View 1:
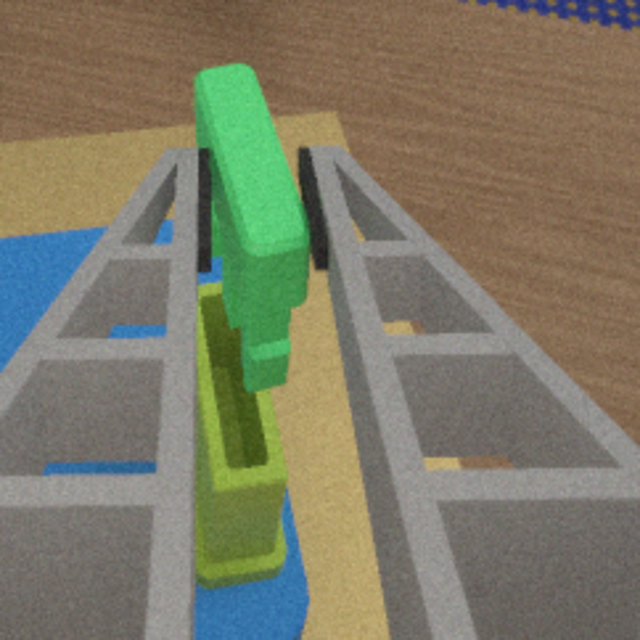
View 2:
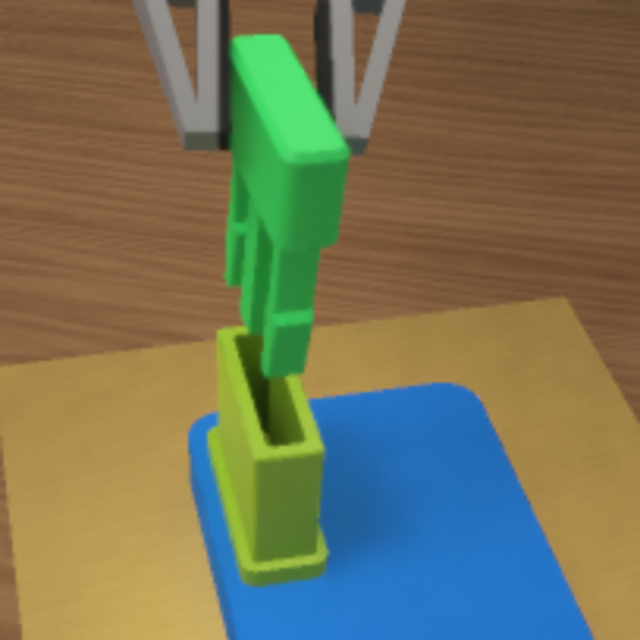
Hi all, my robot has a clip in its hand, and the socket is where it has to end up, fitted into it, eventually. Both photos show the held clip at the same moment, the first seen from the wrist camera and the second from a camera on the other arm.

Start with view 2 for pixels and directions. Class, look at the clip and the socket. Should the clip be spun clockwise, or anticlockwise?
clockwise
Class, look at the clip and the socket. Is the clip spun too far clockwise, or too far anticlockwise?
anticlockwise
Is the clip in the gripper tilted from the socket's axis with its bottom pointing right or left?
left
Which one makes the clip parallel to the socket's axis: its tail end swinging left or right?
left
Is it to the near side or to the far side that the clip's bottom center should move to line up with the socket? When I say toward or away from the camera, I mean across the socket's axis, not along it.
far side
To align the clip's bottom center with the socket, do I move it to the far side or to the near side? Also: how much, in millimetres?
far side, 2 mm
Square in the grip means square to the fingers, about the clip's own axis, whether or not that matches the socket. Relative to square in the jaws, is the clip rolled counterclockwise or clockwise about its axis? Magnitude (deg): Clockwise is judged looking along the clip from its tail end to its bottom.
counterclockwise, 12 degrees
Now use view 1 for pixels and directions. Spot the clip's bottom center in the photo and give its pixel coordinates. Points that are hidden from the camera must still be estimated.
(245, 309)
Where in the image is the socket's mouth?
(231, 374)
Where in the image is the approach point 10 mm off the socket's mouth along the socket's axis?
(235, 340)
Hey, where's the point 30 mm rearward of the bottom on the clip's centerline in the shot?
(247, 188)
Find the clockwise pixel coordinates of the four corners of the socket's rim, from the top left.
(198, 296), (235, 291), (270, 464), (227, 471)
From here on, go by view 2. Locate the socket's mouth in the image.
(268, 386)
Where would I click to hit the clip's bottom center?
(263, 323)
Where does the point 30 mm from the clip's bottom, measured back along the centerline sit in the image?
(279, 151)
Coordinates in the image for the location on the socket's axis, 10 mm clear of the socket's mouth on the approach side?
(269, 339)
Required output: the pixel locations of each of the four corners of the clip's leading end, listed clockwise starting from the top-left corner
(224, 277), (260, 273), (305, 373), (265, 378)
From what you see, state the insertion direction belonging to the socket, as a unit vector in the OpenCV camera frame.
[0.00, 0.63, 0.78]
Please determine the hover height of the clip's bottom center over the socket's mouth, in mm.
15 mm
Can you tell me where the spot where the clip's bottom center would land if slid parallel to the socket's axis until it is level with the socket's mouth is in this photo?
(261, 395)
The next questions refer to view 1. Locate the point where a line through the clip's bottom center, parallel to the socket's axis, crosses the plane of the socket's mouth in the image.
(239, 361)
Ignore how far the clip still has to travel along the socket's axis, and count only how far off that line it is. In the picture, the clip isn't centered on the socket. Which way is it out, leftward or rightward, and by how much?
Rightward, 1 mm
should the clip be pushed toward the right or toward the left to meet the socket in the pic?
toward the left
